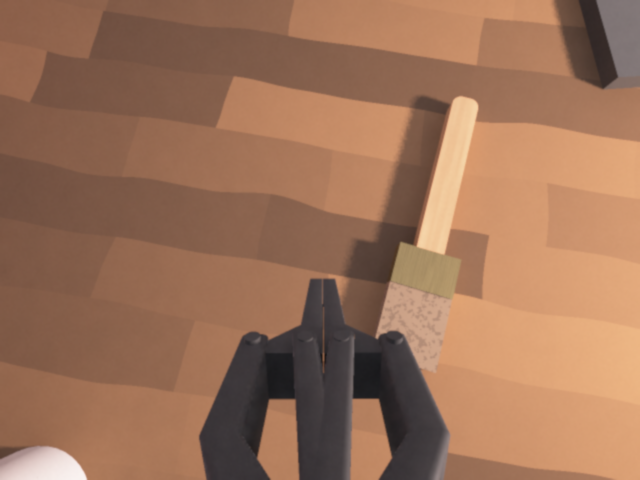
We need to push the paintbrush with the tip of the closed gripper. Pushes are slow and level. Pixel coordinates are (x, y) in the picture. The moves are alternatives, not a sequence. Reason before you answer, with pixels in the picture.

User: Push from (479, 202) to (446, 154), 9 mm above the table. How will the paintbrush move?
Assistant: Center of mass: (429, 244)
Looking along the push, its line passes 44 mm right of the center of mass.
Pushing on the right turns it counterclockwise.
Answer: It slides, and turns counterclockwise by about 10° (seen from above).

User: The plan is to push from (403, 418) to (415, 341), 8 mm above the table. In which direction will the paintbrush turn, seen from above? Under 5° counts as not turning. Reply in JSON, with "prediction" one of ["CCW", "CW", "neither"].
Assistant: Center of mass: (429, 244)
The line of the push goes through the center of mass.
That leaves almost no lever to turn it.
Answer: {"prediction": "neither"}

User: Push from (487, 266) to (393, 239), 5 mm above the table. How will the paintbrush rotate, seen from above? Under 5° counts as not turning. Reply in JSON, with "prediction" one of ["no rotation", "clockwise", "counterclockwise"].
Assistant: Center of mass: (429, 244)
Looking along the push, its line passes 3 mm left of the center of mass.
The fingertip meets that side 34° from head-on, so it slides along it, and the force ends up left of the center of mass.
That turns it clockwise.
Answer: {"prediction": "clockwise"}

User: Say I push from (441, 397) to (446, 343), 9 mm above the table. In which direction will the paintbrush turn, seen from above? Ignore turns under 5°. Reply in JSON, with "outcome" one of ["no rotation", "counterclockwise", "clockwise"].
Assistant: Center of mass: (429, 244)
Looking along the push, its line passes 16 mm right of the center of mass.
The fingertip meets that side 83° from head-on, so it slides along it, and the force ends up near the center of mass.
Answer: {"outcome": "no rotation"}

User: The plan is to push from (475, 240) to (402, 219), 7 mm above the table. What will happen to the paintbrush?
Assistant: Center of mass: (429, 244)
Looking along the push, its line passes 11 mm right of the center of mass.
Pushing on the right turns it counterclockwise.
Answer: It slides, and turns counterclockwise by about 15° (seen from above).

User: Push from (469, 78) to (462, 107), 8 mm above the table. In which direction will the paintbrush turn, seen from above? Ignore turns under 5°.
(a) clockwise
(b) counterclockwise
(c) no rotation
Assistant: Center of mass: (429, 244)
The line of the push goes through the center of mass.
That leaves almost no lever to turn it.
Answer: c
